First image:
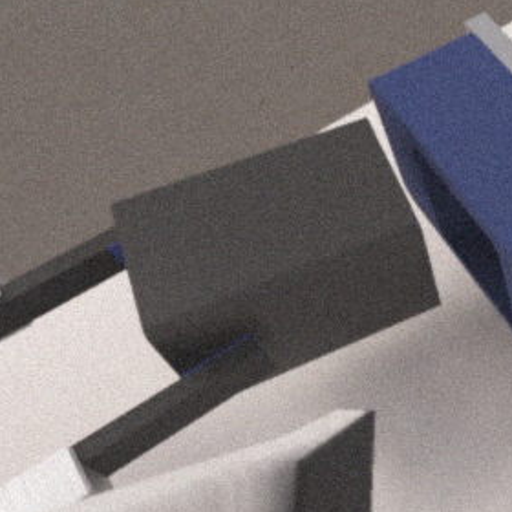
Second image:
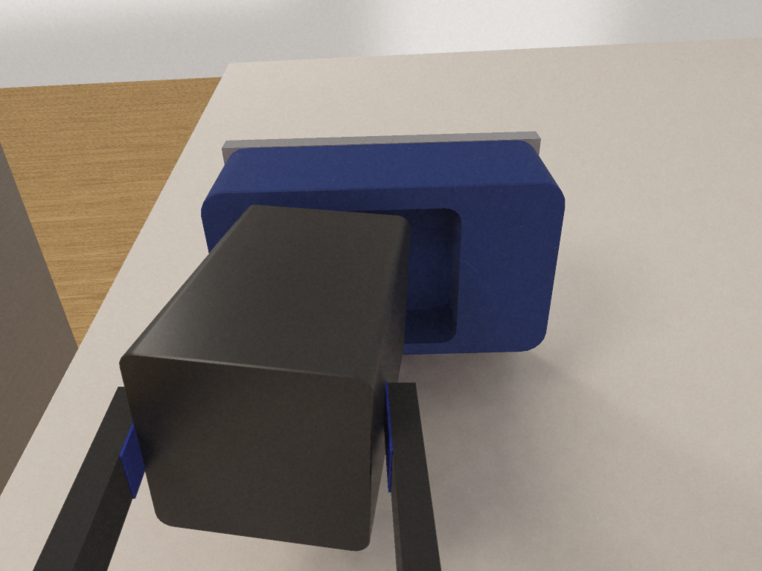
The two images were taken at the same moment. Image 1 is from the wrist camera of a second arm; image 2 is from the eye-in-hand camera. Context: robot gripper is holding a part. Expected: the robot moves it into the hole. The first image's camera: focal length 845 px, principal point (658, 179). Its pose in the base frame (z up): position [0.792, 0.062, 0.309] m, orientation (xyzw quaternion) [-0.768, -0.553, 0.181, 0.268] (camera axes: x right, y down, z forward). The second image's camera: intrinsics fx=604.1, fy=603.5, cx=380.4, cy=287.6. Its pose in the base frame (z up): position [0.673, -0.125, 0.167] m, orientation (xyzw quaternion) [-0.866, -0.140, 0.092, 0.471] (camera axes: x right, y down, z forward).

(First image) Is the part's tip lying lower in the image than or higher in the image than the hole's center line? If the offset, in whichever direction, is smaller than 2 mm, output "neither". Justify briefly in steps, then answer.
Tip at (404, 213), hole at (465, 239)
Gap along the axis ≈ 13.3 mm
Pushed straight in, it lands at (437, 195)
Its miss has a component of 52.7 px toward the top of the picture
Scale that way ≈ 2.71 px/mm
Offset = 52.7 / 2.71 = 19.4 mm
Answer: Higher

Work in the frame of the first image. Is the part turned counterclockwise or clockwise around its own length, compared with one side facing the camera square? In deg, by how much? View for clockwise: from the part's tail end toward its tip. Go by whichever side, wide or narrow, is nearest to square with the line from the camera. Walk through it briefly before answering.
Across its tip, its midline runs from (379, 159) to (433, 271)
Square to the camera, that would run from (375, 142) to (433, 282)
So it's rolled about 36° counterclockwise
Answer: Counterclockwise, 36°

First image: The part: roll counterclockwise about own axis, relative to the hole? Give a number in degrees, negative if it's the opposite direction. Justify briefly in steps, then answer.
Across its tip, its midline runs from (379, 159) to (433, 271)
Matched to the hole, that would run from (379, 161) to (432, 269)
So it's rolled about 3° clockwise
Answer: -3

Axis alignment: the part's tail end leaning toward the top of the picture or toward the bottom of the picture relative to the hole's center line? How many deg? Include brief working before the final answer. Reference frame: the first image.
Tip at (404, 213)
50 mm back along its center line: (264, 267)
If it were straight, that would be at (273, 286)
The difference has a component of 21.0 px toward the top of the picture
At about 2.93 px/mm, that's 21.0 / 2.93 = 7.2 mm
Its tail end leans asin(7.2 / 50) = 8° that way, so its tip points toward the bottom of the picture
Answer: Up, 8°

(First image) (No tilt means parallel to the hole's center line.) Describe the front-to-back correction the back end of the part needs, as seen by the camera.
Leaning toward the camera

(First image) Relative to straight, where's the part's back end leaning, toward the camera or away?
It's leaning away from the camera.

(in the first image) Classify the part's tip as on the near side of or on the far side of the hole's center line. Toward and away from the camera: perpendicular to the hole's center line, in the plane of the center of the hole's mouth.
Far side

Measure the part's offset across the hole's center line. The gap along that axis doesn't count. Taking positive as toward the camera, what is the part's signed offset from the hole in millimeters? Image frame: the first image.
-3.7 mm
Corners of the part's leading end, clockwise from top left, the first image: (364, 111), (422, 227), (442, 309), (391, 201)
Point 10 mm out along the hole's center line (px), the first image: (441, 253)
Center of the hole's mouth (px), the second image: (379, 282)
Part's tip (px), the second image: (328, 283)
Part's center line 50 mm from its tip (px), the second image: (290, 371)
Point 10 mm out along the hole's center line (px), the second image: (380, 296)
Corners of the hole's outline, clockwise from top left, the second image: (292, 212), (462, 207), (455, 342), (308, 346)
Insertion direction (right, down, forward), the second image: [-0.01, -0.54, 0.84]
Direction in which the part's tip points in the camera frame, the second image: [0.13, -0.50, 0.86]
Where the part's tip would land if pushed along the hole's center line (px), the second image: (330, 264)

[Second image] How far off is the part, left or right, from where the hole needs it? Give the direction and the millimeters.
18.7 mm left

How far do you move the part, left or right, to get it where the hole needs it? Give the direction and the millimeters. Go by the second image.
18.7 mm right
